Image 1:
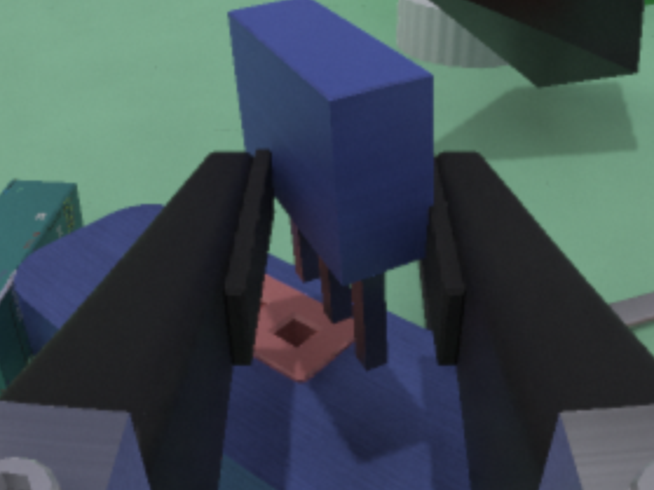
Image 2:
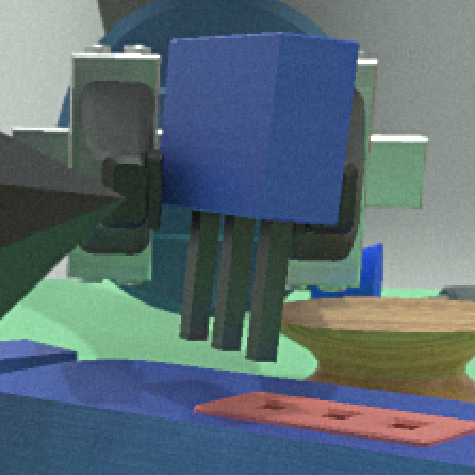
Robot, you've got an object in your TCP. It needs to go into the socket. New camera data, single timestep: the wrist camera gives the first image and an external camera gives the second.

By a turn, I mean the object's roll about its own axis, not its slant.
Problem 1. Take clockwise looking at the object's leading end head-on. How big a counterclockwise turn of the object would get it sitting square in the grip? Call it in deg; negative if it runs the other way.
+25
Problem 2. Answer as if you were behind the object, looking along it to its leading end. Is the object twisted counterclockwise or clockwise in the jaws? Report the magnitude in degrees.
25 deg counterclockwise
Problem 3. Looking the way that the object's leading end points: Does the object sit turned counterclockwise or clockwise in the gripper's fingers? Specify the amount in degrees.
25 deg counterclockwise
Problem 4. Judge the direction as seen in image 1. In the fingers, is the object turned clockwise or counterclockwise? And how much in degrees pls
25 deg counterclockwise
